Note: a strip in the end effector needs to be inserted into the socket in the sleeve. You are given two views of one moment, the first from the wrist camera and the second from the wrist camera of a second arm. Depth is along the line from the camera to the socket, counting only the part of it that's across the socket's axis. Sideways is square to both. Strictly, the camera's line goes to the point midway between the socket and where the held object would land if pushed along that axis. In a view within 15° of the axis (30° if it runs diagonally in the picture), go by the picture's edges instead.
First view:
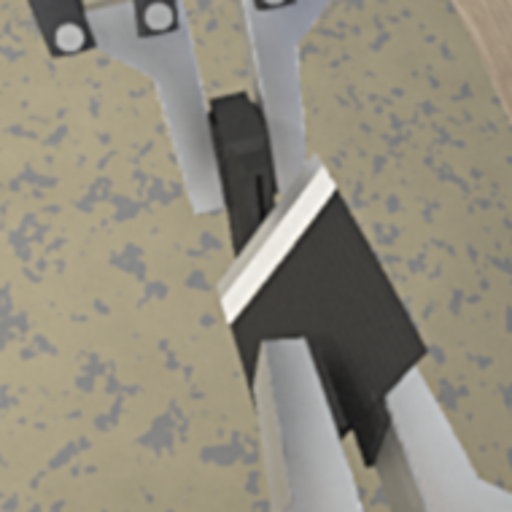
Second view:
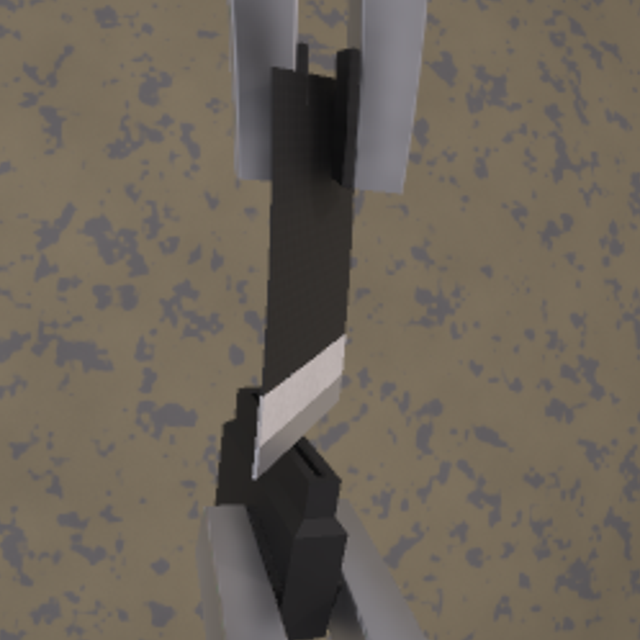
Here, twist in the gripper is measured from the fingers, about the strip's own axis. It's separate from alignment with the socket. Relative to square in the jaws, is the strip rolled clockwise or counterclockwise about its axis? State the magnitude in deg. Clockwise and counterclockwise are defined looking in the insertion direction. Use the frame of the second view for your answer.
clockwise, 28 deg

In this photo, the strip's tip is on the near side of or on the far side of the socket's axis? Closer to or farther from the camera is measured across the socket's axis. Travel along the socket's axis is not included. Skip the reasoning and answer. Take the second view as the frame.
near side

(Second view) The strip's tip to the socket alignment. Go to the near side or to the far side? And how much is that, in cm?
far side, 0.62 cm

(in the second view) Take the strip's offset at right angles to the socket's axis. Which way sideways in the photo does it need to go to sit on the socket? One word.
left

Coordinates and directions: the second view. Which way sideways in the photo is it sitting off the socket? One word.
right

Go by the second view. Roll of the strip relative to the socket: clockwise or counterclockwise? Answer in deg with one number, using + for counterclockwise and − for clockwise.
-41

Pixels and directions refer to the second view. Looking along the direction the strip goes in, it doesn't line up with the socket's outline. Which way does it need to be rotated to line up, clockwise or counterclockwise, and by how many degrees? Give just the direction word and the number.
counterclockwise 41
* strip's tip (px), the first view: (265, 222)
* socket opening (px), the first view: (266, 246)
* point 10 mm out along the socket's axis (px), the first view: (281, 284)
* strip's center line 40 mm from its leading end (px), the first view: (340, 403)
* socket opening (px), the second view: (283, 427)
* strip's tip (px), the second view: (301, 434)
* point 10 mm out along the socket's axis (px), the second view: (290, 357)
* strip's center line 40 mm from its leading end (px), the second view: (319, 114)
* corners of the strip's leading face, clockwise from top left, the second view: (255, 475), (334, 400), (337, 401), (259, 476)
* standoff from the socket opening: 0.18 cm
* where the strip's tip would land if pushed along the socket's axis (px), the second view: (299, 447)
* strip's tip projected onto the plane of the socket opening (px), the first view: (262, 216)
